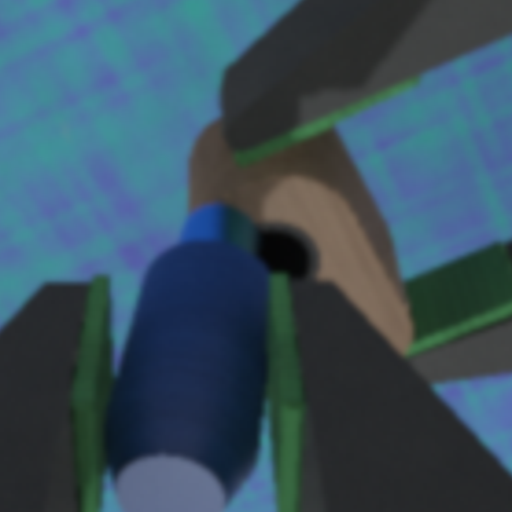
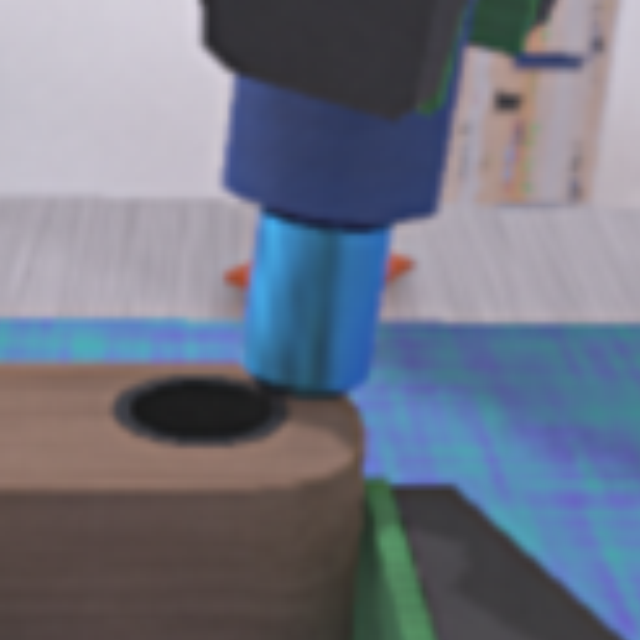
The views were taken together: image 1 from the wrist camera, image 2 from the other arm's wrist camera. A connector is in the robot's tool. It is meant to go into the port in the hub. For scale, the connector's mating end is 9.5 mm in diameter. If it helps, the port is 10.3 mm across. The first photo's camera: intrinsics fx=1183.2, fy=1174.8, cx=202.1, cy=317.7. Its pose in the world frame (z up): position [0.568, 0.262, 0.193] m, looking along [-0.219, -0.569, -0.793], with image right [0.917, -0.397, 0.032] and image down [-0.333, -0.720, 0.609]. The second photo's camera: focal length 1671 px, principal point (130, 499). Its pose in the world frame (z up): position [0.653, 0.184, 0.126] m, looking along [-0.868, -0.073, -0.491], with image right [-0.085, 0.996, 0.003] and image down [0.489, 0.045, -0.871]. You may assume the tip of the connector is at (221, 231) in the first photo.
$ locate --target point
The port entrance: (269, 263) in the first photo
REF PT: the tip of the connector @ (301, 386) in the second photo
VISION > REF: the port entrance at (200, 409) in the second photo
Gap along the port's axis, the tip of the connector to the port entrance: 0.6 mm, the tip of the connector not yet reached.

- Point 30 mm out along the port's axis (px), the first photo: (284, 430)
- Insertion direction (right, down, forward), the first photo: [0.00, -0.62, 0.78]
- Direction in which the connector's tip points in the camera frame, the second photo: [-0.10, 0.92, 0.39]
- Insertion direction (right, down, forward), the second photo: [0.00, 0.89, 0.46]
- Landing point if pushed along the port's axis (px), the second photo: (301, 393)
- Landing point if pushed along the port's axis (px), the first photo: (221, 229)
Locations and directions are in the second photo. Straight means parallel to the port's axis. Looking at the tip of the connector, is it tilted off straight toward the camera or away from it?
Toward
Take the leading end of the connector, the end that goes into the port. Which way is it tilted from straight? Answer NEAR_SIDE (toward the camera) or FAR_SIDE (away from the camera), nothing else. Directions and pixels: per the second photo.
NEAR_SIDE
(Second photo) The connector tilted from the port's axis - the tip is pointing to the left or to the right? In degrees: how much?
5° left
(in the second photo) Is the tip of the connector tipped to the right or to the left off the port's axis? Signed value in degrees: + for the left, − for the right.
5
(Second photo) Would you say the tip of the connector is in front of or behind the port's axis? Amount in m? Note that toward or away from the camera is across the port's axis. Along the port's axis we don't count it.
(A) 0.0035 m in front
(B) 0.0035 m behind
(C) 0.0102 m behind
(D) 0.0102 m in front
B
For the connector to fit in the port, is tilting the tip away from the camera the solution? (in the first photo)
No
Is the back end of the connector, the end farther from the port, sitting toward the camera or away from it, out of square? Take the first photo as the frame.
Toward the camera
